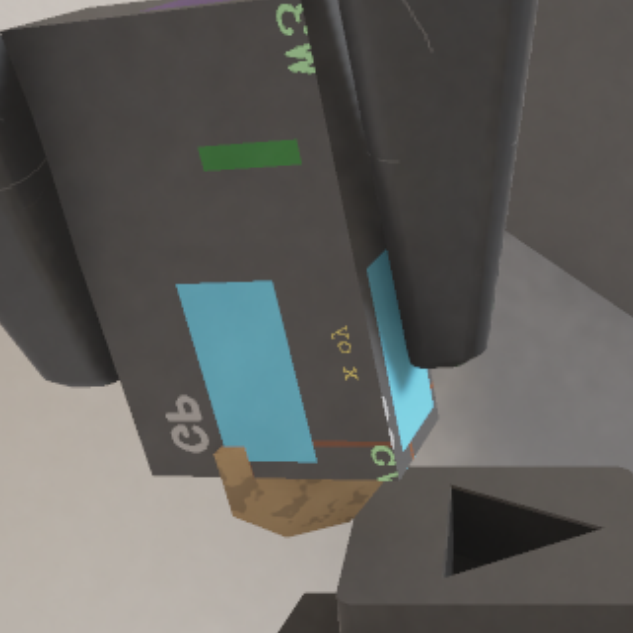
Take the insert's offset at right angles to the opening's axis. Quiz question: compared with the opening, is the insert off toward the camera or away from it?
Away from it

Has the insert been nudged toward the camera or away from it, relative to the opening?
Away from it

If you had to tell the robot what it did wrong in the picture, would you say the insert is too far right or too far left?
I'd say it's too far left.

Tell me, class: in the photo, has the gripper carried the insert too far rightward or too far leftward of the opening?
It has carried it too far leftward.

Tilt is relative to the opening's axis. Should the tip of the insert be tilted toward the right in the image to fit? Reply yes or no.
no

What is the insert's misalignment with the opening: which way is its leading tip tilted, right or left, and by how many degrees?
Right, 7 degrees

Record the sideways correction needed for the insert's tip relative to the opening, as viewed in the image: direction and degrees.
Left, 7°

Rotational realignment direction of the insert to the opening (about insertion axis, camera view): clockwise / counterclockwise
counterclockwise
